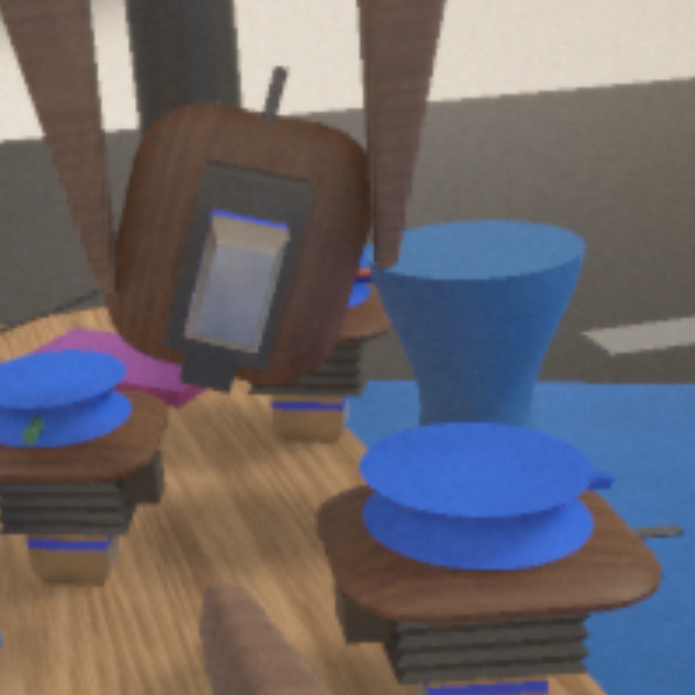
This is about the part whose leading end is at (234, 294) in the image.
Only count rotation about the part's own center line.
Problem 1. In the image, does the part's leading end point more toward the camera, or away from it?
Toward

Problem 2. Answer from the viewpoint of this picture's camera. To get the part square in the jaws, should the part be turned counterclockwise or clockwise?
Counterclockwise
